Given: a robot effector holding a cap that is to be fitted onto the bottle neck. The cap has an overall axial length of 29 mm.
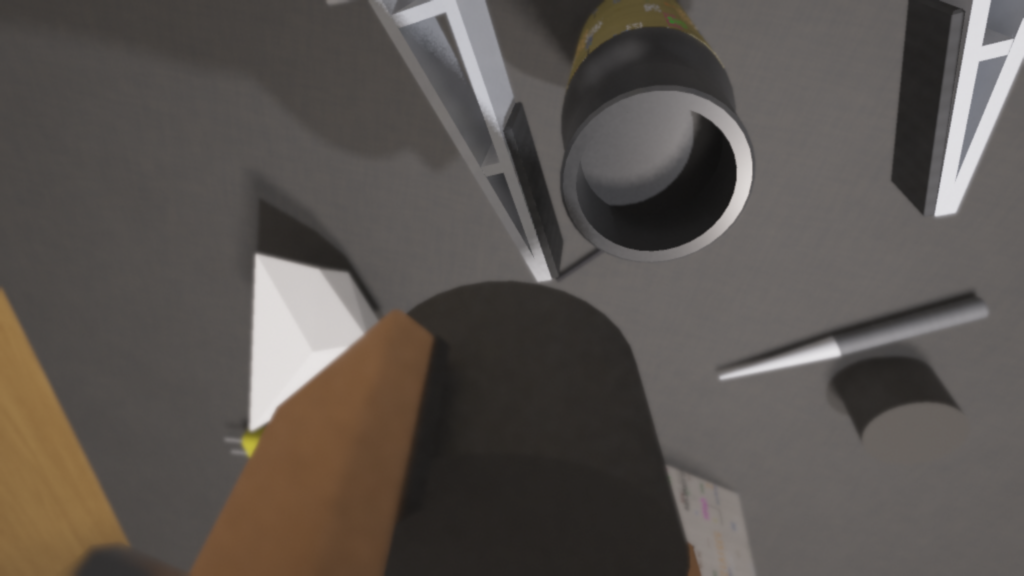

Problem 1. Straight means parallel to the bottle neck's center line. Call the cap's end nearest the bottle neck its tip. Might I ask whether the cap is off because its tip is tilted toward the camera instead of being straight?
No
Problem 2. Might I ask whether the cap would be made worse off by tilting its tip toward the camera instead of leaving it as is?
No
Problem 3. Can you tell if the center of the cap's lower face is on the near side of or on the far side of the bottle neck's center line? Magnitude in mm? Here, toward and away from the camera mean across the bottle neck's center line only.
far side, 20.2 mm
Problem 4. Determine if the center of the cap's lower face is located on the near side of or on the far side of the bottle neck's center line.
far side
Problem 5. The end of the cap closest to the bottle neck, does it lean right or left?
It leans left.
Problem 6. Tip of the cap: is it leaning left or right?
Left.
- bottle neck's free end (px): (654, 184)
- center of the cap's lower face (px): (505, 390)
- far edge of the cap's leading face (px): (508, 475)
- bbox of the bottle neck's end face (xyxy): [563, 90, 751, 261]
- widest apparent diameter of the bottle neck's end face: 191 px
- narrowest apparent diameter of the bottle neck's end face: 167 px
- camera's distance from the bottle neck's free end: 10.3 cm
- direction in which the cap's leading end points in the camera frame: [0.01, -0.54, 0.84]
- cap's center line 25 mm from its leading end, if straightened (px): (471, 542)
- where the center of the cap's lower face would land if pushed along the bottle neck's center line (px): (533, 268)
